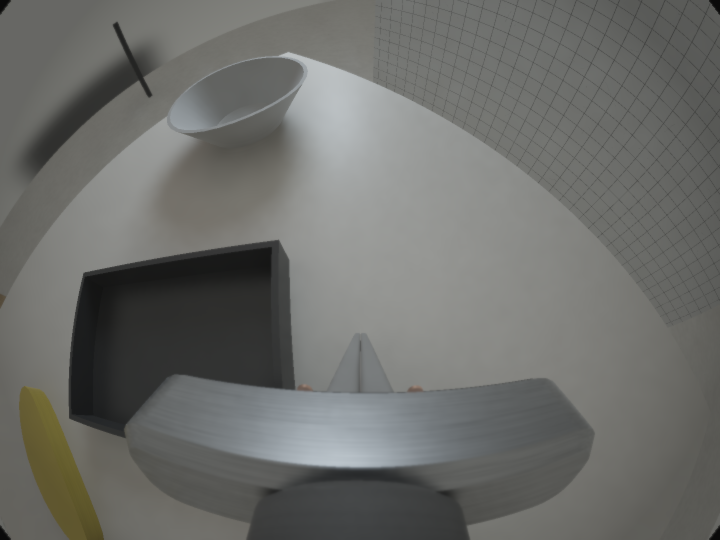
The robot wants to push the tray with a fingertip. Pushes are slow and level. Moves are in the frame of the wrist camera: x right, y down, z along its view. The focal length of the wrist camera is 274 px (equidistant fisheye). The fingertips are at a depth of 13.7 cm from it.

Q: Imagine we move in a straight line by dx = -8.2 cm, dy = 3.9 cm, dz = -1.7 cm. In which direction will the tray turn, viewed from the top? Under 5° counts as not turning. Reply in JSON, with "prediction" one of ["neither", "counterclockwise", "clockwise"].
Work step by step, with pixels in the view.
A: The push goes from (360, 340) to (209, 408).
In the view, it goes mostly left.
The center of mass is at (161, 351). Projected to the push's height, it's at (155, 350).
The push's line passes below the center of mass.
Pushing left, below the center of mass, turns it clockwise.
Answer: {"prediction": "clockwise"}
